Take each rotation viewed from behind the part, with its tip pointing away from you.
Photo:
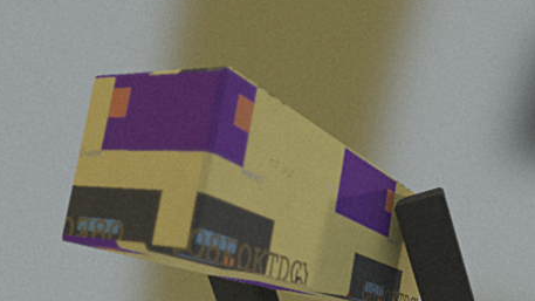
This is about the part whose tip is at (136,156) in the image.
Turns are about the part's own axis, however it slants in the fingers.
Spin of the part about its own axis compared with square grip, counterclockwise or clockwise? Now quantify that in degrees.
counterclockwise, 23°
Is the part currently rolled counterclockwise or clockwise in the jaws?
counterclockwise
